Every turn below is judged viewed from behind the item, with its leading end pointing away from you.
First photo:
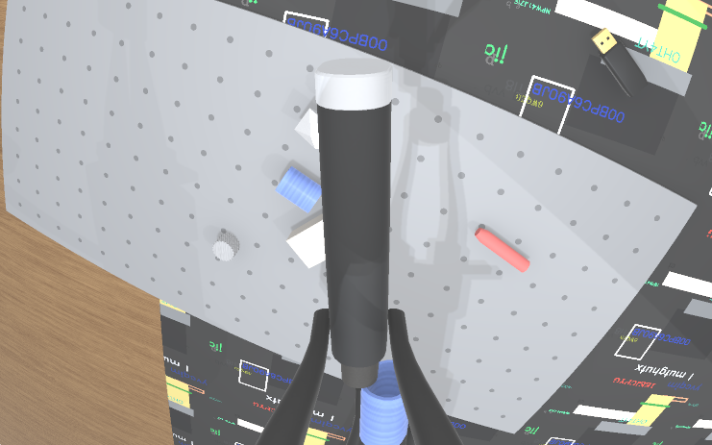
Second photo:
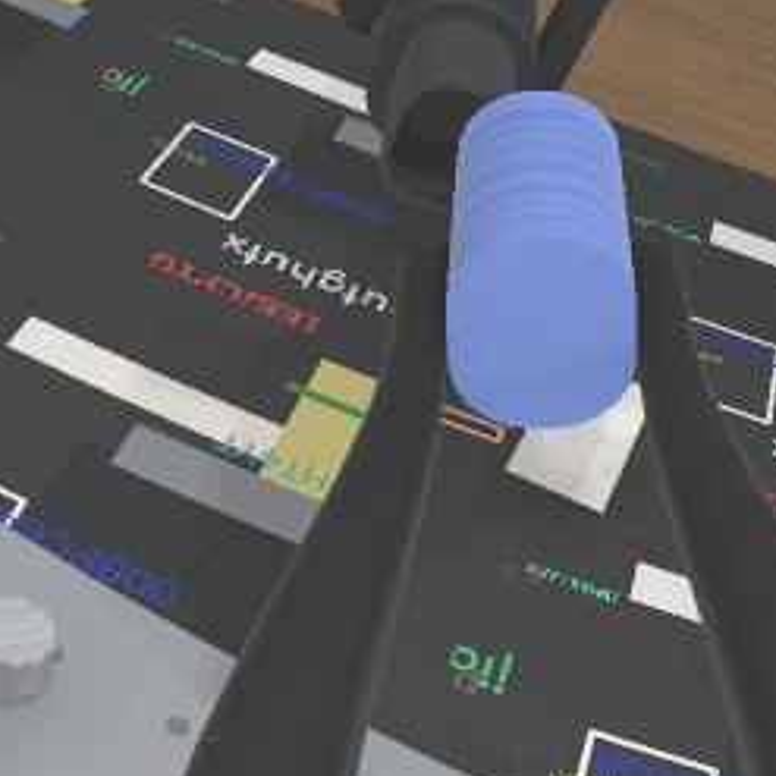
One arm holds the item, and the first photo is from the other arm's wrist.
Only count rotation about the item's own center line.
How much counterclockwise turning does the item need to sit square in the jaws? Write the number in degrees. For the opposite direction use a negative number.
0.0
